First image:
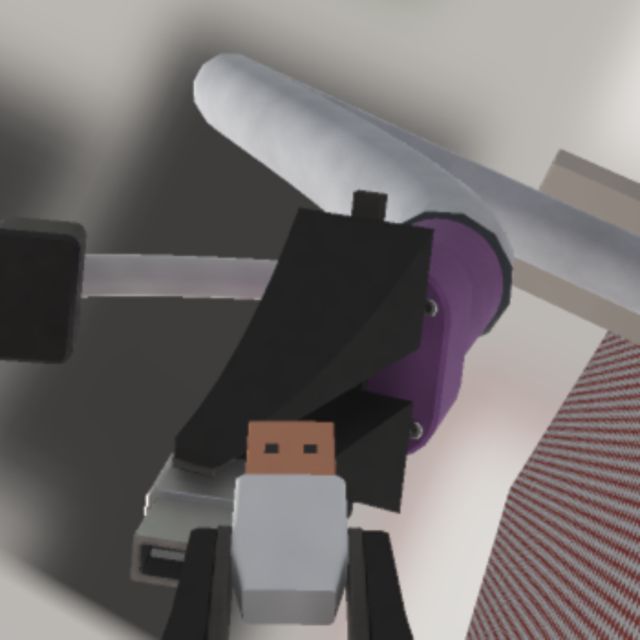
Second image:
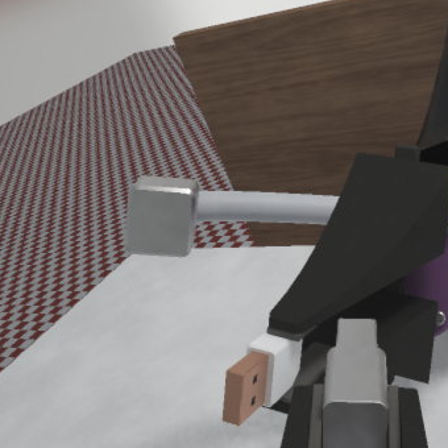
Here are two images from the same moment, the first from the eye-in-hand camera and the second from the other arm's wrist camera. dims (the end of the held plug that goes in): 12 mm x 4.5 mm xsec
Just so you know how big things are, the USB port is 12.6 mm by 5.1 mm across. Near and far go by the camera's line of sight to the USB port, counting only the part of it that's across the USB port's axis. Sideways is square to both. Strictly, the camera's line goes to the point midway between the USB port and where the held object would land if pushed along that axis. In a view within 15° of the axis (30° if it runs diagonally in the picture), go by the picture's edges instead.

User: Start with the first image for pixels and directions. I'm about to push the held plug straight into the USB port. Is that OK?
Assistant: Not yet. Swing the held plug's rear end 13 deg to the left and 17 deg toward the viewer, pivoting on its tip. Twist it 4 deg clockwise, as seen from its rear end. Move the held plug 8.4 mm to the left and 30.2 mm away from the viewer. Then push it straight in.
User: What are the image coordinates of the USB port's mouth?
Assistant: [179, 564]
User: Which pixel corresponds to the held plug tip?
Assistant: [291, 432]
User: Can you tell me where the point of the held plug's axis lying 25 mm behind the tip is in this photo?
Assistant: [289, 576]
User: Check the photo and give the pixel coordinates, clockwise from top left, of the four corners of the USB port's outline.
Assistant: [141, 543], [220, 555], [217, 585], [138, 573]
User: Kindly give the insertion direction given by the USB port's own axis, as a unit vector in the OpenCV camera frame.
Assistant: [0.12, -0.15, 0.98]
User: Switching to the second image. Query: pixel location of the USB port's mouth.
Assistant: [356, 352]
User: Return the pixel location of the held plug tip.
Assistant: [232, 398]
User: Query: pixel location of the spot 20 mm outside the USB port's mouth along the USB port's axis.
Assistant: [357, 306]
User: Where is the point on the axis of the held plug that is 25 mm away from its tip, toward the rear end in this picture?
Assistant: [283, 355]
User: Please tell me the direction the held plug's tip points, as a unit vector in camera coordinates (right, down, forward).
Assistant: [-0.35, 0.08, -0.94]
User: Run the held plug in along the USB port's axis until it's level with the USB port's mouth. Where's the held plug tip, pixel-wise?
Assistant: [226, 418]
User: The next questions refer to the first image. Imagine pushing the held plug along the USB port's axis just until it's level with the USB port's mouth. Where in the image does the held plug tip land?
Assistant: [296, 414]
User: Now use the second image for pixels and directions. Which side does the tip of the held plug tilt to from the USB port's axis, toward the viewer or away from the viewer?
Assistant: Toward
